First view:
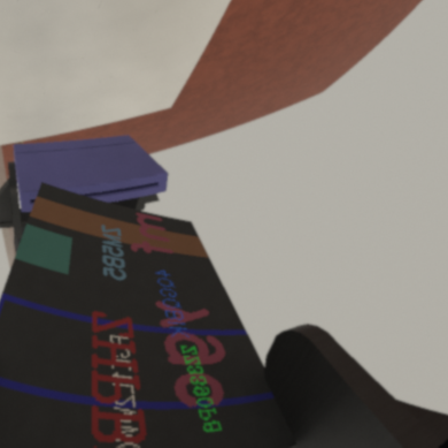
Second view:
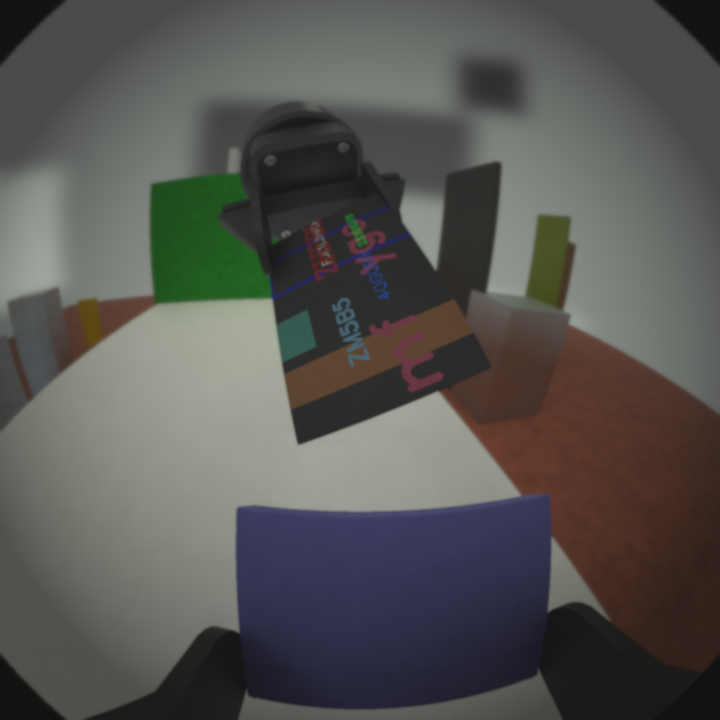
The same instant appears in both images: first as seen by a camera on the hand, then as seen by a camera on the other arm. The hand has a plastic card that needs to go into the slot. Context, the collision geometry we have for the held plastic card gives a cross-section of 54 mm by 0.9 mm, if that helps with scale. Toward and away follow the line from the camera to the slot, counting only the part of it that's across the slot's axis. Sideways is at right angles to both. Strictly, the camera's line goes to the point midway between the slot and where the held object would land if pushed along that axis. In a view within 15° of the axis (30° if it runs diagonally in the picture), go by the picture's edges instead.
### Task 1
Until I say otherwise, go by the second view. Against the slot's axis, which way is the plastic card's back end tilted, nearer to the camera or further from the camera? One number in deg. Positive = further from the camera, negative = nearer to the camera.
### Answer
2
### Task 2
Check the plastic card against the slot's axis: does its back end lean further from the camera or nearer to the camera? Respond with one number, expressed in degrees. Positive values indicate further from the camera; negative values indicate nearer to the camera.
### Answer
2
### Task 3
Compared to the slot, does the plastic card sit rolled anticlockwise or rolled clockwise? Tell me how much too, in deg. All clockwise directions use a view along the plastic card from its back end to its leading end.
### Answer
19 degrees clockwise
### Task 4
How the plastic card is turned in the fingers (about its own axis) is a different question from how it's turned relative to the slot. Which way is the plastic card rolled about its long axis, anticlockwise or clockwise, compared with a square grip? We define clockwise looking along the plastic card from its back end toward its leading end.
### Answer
Clockwise
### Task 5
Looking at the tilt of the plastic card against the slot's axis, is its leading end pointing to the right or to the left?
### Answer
Right
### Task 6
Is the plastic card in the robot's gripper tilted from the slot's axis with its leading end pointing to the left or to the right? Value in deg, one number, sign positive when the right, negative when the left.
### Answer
17
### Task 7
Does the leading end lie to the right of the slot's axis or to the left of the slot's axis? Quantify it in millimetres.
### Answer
1.4 mm left
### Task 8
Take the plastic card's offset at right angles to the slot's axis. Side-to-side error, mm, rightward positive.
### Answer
-1.4 mm
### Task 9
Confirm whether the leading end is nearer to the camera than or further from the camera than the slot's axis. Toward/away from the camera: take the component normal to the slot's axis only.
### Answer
Further
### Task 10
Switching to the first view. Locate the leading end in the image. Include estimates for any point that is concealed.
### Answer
(119, 206)
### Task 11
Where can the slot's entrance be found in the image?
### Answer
(98, 194)
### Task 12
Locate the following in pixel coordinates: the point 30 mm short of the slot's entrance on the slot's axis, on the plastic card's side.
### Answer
(124, 238)
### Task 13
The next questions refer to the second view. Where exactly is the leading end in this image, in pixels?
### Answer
(392, 410)
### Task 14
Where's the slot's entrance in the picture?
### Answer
(400, 512)
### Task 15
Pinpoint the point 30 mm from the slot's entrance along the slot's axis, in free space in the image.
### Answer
(396, 372)
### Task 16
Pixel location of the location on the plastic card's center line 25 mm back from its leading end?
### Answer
(363, 330)
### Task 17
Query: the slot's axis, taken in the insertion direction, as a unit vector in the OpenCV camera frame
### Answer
[0.00, 0.90, -0.43]
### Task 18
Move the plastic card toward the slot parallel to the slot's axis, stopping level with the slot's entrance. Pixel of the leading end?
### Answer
(394, 508)
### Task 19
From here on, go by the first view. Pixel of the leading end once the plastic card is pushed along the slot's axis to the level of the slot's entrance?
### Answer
(98, 174)
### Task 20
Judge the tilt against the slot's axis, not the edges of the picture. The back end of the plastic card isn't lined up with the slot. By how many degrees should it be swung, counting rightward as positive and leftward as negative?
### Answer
+12°
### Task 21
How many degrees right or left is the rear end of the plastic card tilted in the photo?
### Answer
12° left.
